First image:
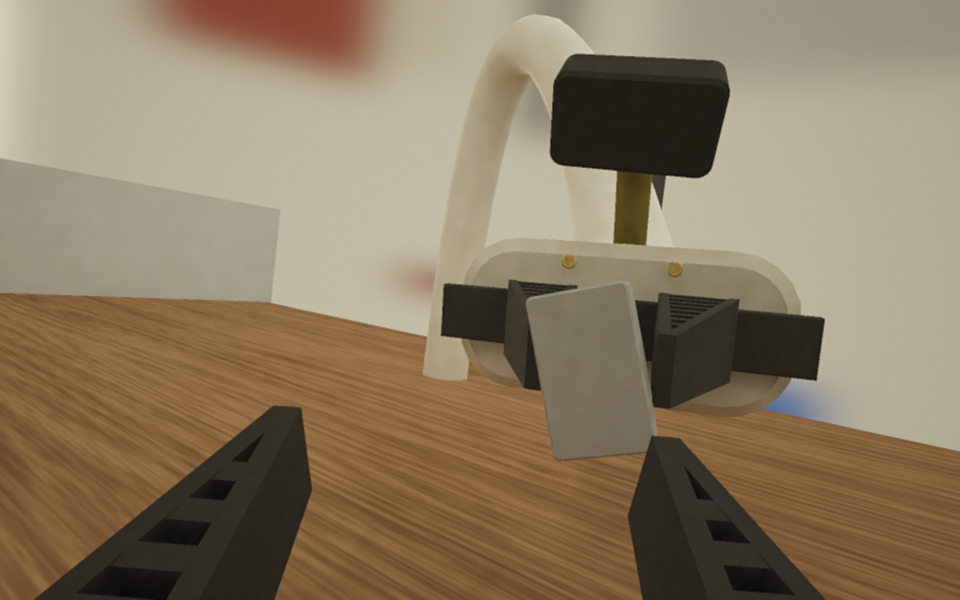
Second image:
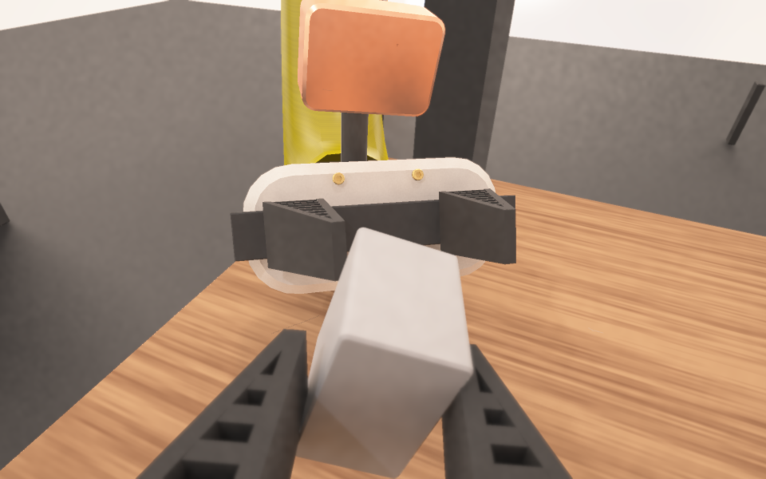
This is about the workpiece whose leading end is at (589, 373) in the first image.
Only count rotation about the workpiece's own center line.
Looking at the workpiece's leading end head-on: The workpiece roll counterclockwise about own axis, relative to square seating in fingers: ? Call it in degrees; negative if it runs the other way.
15

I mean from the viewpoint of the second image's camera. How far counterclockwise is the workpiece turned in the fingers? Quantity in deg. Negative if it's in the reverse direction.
-15

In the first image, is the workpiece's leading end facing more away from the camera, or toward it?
Toward
